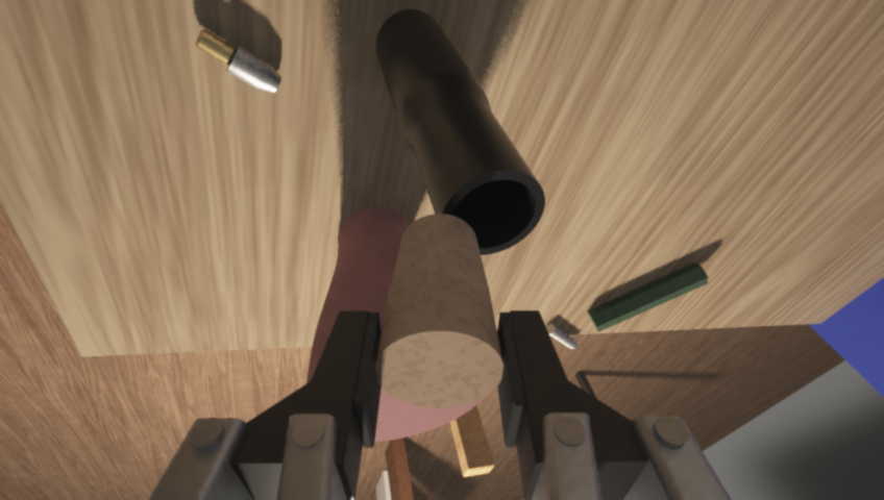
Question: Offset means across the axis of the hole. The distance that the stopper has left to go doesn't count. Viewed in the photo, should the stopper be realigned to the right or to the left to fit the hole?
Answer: Right
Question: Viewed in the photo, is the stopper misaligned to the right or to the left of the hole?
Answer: Left
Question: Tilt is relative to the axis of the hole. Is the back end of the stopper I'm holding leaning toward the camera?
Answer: Yes.
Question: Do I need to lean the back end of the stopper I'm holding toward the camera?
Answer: No.
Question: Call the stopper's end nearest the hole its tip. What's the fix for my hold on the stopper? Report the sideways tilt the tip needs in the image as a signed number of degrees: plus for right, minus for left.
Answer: -10°
